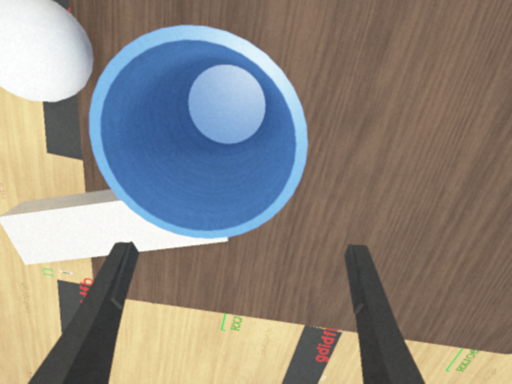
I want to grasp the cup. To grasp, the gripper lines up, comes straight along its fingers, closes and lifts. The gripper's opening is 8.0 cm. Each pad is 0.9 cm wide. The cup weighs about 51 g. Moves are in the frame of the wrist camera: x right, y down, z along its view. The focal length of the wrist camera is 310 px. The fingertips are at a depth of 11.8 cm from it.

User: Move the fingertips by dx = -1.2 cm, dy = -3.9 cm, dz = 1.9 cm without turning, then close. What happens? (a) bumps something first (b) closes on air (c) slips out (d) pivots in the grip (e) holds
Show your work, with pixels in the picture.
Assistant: Open fingertips: (126, 152) and (305, 153)
Their height above the table: 4.5 cm
Way in: clear.
The fingers overlap it by 4.1 cm from their tips.
Width at the pads: 5.6 cm
Once gripped, the pads press on it about 20° from head-on.
Weight: about 51 g
Center of mass: (217, 119)
The pads can hold that.
Answer: e

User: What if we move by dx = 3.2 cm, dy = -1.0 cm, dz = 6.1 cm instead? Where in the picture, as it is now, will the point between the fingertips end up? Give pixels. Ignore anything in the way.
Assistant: (301, 212)

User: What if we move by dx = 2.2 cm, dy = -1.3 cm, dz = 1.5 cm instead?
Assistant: (294, 212)
